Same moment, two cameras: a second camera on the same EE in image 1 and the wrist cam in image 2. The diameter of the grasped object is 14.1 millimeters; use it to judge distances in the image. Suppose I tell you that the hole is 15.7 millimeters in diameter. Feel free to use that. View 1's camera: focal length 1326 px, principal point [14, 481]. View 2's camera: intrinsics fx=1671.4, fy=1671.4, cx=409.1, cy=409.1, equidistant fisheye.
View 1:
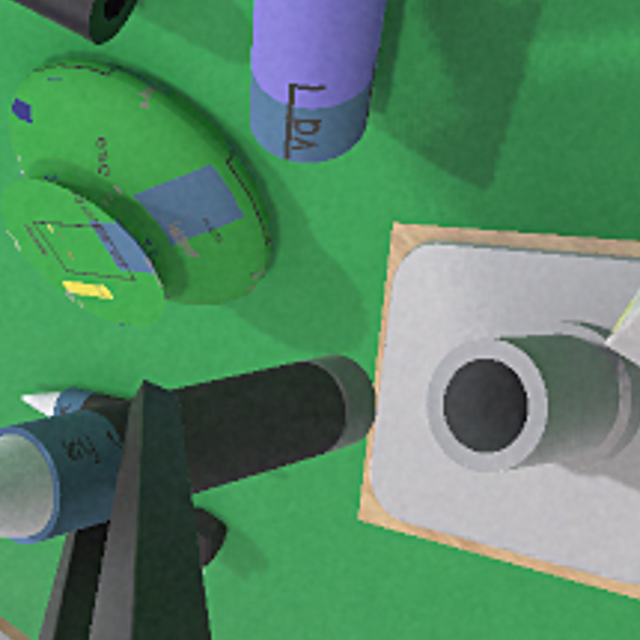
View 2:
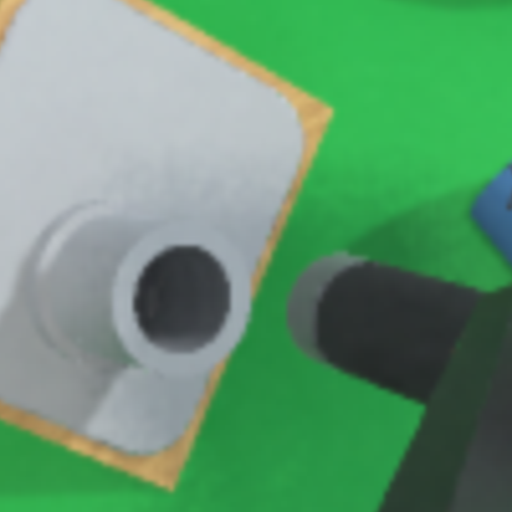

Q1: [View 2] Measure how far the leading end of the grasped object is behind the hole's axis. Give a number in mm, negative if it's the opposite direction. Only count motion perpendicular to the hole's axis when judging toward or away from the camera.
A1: 3.2

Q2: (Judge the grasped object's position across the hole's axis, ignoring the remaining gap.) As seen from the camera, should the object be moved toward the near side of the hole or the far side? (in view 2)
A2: near

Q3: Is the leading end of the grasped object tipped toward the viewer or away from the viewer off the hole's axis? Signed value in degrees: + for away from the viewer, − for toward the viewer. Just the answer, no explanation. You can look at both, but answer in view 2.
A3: 5

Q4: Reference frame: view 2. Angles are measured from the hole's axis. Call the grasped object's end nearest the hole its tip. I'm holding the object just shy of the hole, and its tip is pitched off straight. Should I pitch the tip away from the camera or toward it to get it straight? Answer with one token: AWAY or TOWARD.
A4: TOWARD

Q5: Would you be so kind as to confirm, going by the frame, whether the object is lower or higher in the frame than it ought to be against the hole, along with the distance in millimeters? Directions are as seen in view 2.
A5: Higher, 2.7 mm

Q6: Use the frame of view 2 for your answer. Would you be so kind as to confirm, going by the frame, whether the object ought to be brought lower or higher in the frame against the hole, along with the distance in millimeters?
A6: Lower, 2.7 mm

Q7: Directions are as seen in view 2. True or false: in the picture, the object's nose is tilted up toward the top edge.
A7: True

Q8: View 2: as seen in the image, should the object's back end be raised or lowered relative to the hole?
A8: it should be raised.
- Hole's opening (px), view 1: [484, 405]
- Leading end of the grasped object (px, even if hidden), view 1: [339, 400]
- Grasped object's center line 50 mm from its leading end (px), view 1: [116, 459]
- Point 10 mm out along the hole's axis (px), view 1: [450, 409]
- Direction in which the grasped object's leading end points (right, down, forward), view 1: [0.73, -0.19, 0.66]
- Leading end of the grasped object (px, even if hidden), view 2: [334, 308]
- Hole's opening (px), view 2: [183, 299]
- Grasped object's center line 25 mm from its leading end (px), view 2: [431, 341]
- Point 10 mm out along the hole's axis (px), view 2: [216, 306]
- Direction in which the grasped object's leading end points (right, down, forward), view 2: [-0.48, -0.20, 0.86]
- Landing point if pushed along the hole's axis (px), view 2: [206, 284]
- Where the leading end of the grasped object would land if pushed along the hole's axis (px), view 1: [468, 387]

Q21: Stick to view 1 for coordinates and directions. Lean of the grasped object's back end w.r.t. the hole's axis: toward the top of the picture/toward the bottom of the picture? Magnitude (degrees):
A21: Down, 5°
